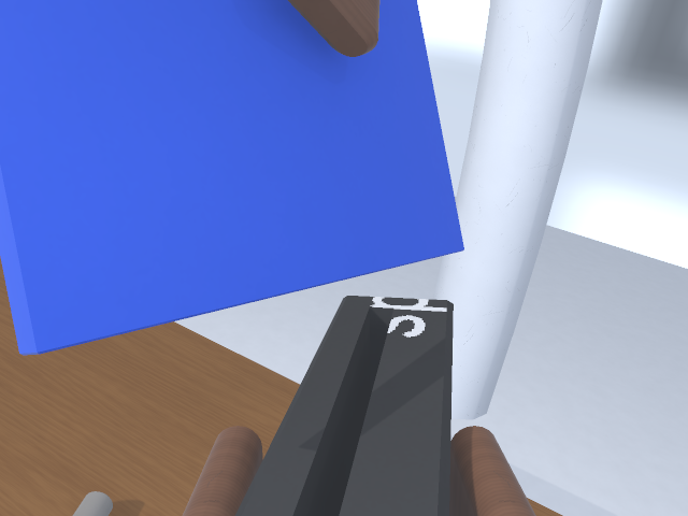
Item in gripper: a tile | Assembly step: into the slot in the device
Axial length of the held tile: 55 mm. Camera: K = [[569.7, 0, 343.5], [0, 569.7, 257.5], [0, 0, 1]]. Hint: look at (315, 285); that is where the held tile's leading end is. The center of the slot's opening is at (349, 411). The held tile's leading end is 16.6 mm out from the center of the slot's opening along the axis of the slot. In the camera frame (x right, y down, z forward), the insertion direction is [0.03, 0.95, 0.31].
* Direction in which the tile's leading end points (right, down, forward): [0.19, 0.98, 0.01]
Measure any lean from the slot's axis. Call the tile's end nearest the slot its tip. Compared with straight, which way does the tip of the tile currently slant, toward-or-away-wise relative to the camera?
Toward the camera
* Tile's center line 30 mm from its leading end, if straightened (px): (304, 33)
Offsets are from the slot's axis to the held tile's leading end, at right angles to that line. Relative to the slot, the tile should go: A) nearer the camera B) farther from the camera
A
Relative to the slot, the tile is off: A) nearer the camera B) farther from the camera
B
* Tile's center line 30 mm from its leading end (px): (271, 54)
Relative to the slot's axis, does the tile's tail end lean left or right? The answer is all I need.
Left
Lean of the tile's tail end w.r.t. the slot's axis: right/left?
Left
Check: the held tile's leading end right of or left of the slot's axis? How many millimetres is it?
Left, 3.7 mm
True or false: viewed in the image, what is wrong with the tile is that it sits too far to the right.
False
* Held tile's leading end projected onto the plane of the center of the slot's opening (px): (320, 399)
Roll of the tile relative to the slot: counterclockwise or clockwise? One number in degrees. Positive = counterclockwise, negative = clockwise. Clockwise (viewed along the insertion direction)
-29
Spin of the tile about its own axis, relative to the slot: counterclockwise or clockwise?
Clockwise
